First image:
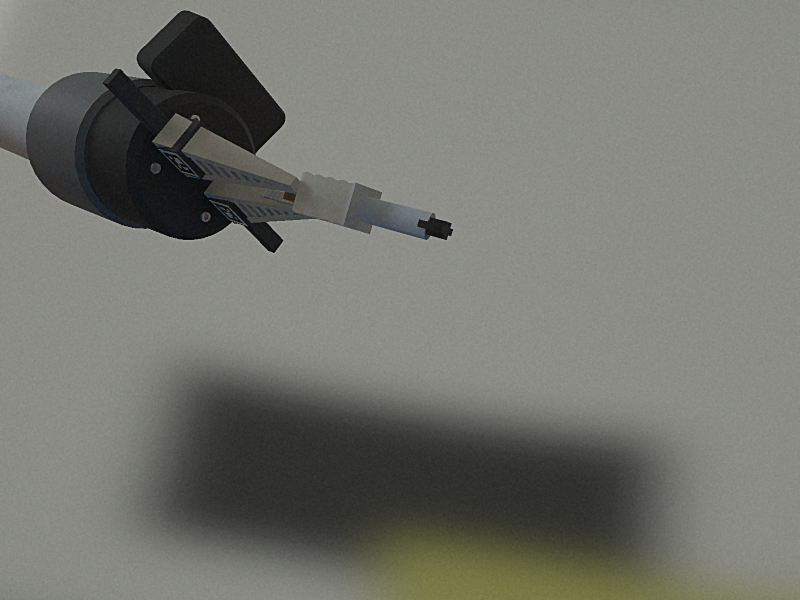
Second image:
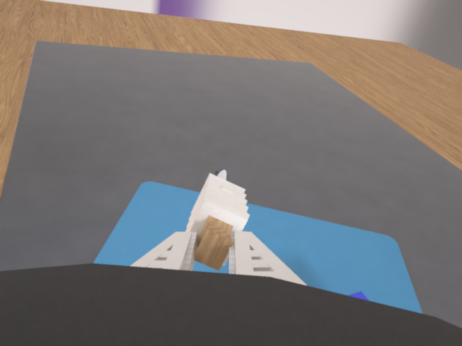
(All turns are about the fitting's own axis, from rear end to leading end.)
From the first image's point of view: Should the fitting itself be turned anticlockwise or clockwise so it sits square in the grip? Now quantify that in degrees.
25° clockwise
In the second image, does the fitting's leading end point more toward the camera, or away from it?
Away
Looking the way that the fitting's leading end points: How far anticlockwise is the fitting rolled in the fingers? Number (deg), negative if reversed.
-25
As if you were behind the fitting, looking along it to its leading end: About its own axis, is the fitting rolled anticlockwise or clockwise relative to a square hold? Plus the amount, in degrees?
25° clockwise
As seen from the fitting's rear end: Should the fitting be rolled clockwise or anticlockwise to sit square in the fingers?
Anticlockwise
